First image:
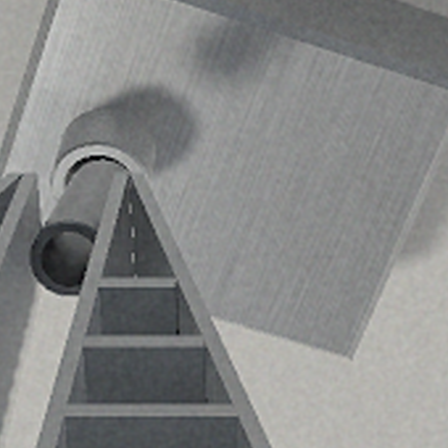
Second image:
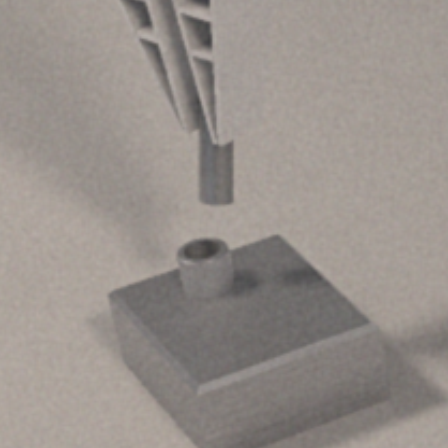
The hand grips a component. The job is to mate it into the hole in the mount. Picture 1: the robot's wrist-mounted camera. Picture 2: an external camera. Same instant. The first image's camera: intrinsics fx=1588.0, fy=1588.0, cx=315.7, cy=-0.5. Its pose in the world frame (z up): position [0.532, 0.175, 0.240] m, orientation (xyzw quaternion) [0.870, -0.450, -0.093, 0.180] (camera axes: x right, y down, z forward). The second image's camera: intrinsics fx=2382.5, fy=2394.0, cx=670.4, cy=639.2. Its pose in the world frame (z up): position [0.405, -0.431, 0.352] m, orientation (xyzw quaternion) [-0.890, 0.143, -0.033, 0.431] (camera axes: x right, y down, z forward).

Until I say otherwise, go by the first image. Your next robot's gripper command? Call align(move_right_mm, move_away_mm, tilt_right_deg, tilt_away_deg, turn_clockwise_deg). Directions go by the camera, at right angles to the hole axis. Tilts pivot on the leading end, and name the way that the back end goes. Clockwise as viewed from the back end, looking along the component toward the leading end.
align(-0.7, 6.4, 4, 14, 0)
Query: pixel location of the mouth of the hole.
(99, 186)
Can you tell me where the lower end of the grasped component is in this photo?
(103, 193)
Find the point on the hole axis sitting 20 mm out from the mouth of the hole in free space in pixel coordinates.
(79, 265)
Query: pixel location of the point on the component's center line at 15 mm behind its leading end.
(85, 228)
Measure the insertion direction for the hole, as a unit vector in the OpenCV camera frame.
[0.00, -0.40, 0.92]
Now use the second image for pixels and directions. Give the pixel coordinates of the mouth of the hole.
(202, 249)
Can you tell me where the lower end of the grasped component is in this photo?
(216, 200)
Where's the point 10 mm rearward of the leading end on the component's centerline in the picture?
(216, 162)
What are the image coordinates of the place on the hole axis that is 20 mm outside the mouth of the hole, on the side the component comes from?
(187, 180)
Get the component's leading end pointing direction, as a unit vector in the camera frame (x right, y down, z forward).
[-0.08, 0.89, 0.46]
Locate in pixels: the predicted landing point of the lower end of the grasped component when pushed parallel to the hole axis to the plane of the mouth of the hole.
(225, 242)
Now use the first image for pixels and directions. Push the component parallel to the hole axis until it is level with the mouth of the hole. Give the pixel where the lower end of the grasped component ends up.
(114, 147)
